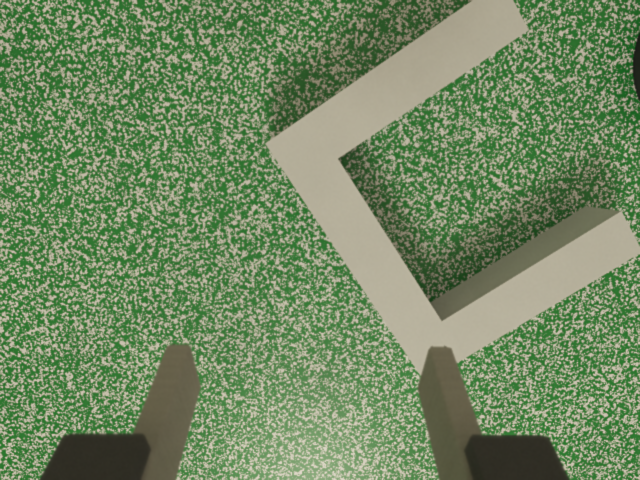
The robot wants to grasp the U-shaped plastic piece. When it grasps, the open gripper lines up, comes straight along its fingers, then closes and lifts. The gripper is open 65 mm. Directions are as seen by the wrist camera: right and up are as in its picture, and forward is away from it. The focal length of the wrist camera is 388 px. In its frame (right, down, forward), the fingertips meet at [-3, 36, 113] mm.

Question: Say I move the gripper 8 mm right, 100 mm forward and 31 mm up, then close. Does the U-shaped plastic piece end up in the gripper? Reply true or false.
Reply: false

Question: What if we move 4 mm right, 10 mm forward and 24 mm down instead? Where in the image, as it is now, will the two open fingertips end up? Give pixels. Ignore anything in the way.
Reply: [218, 431] and [424, 432]

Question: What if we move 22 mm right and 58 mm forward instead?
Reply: [289, 320] and [436, 322]

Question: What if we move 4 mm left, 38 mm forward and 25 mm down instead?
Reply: [217, 396] and [385, 397]

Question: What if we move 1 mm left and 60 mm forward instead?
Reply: [238, 319] and [383, 321]

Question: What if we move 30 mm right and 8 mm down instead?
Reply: [299, 390] and [522, 391]

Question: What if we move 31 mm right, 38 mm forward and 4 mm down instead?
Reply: [308, 343] and [475, 344]

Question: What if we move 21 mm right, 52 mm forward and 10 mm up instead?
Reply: [286, 300] and [439, 302]
